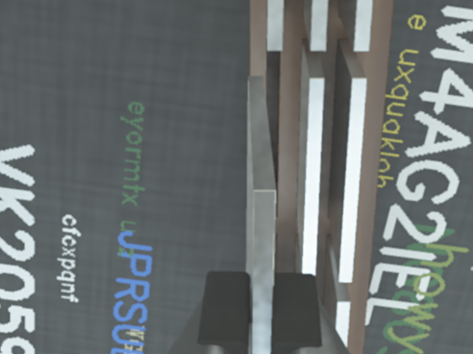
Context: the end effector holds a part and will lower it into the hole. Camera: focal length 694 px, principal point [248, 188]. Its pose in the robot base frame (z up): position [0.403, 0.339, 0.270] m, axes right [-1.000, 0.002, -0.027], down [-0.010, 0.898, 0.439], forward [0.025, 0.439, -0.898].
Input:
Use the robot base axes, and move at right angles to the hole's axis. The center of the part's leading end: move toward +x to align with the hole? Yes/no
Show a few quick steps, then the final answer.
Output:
Move to the right ≈ 5.5 mm, along [-1.00, 0.01, 0.00]
Move away from the viewer ≈ 0.9 mm, along [0.01, 1.00, 0.00]
x: 5.5 × -1.0 + 0.9 × 0.01 = -5.5 mm
=> No
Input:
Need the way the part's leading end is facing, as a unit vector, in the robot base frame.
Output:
[0.04, 0.01, -1.00]
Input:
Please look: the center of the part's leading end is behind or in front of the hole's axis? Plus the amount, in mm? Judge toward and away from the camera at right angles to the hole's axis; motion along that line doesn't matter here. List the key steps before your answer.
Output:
Leading end at [254, 185], hole at [272, 133]
Gap along the axis ≈ 43.4 mm
Pushed straight in, it lands at [256, 130]
Its miss has a component of 2.3 px toward the viewer
Scale that way ≈ 2.71 px/mm
Offset = 2.3 / 2.71 = 0.8 mm
=> 0.8 mm in front
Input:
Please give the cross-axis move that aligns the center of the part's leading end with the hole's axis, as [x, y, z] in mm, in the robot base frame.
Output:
[-5.5, 0.9, 0.0]
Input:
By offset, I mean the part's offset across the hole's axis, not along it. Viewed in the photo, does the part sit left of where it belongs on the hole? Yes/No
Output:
Yes
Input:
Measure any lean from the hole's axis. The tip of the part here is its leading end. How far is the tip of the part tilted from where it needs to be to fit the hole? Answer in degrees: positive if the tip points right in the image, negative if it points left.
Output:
-2°
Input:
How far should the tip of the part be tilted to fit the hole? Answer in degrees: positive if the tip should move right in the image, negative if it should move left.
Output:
+2°
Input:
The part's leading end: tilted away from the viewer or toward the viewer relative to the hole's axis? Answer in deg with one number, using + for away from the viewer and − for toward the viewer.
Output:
0
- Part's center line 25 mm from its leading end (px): [256, 227]
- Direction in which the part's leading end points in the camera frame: [-0.01, -0.43, 0.90]
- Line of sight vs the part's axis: 26°
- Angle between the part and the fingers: 2°
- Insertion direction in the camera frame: [0.03, -0.44, 0.90]
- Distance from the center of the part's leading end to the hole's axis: 5.6 mm
